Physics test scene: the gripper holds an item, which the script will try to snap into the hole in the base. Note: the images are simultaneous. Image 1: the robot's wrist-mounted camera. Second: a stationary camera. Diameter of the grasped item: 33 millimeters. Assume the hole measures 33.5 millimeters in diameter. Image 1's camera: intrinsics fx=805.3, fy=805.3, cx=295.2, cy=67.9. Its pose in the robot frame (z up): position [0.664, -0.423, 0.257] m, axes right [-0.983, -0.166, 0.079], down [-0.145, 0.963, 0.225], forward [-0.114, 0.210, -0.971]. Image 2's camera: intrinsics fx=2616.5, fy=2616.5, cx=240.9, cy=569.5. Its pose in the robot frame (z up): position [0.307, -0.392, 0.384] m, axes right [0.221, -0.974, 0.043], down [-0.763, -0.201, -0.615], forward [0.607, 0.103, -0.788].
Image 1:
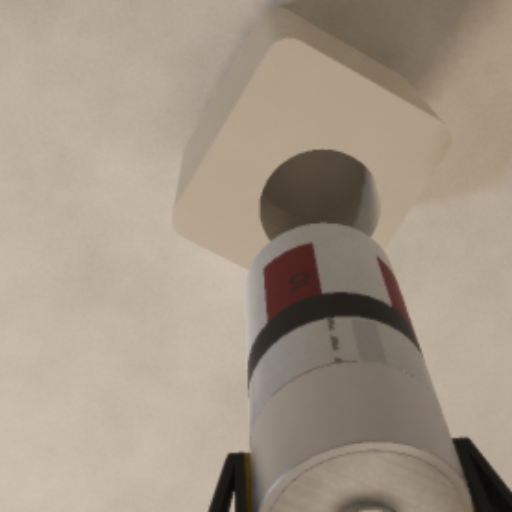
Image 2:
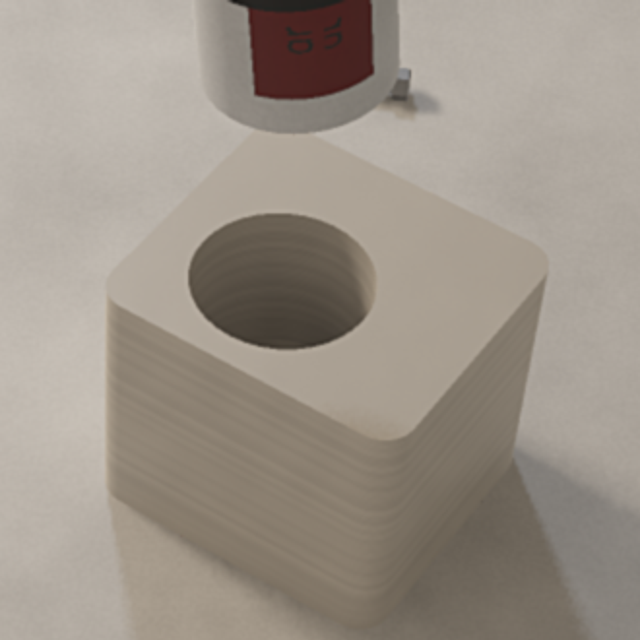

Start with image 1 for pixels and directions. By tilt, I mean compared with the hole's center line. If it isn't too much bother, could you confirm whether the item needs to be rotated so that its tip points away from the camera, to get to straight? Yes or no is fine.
Yes
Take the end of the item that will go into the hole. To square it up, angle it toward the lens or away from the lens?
Away from the lens
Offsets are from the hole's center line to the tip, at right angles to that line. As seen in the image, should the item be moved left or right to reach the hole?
Right
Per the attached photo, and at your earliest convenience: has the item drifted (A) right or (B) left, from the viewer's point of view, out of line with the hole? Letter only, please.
B
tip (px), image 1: (319, 288)
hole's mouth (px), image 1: (320, 207)
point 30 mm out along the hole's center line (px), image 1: (334, 257)
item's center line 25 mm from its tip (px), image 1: (334, 365)
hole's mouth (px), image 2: (282, 279)
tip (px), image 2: (299, 67)
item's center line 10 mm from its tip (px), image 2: (296, 19)
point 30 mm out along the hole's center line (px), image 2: (292, 153)
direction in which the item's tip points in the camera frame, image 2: [0.06, 0.62, 0.78]
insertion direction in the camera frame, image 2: [-0.04, 0.61, 0.79]
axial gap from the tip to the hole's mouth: 44.5 mm
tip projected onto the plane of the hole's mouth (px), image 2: (284, 259)
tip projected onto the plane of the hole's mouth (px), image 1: (302, 208)
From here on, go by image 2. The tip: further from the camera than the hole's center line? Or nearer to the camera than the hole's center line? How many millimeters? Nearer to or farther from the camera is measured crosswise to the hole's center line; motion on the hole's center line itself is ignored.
5.0 mm further
